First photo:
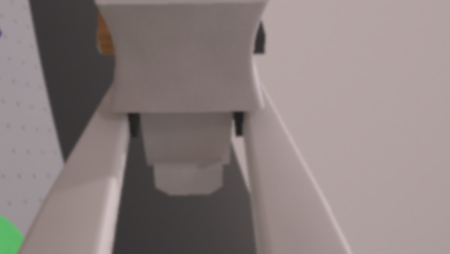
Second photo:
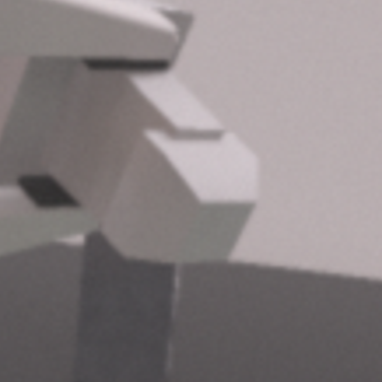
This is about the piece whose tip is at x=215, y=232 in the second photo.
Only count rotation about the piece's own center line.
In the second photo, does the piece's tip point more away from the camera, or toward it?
Toward
